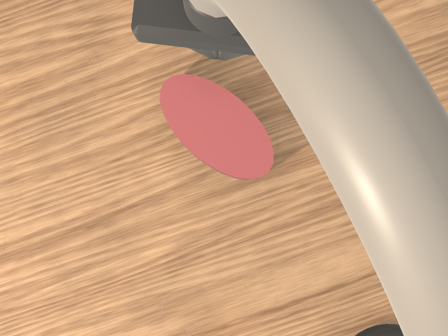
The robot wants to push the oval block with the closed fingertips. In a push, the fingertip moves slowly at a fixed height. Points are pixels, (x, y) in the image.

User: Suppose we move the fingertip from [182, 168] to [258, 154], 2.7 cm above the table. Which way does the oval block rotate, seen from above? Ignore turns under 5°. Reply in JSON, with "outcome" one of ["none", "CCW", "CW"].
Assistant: {"outcome": "CCW"}
